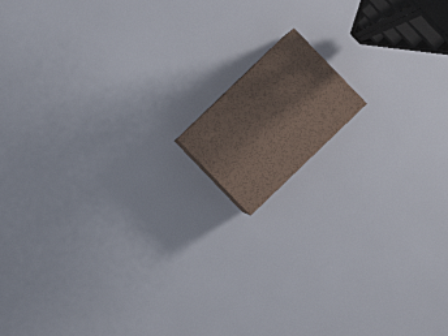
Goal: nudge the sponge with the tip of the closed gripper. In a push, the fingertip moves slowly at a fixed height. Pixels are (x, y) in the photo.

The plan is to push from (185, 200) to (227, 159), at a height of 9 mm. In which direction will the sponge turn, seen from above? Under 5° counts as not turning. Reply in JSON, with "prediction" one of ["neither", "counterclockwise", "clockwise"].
{"prediction": "neither"}
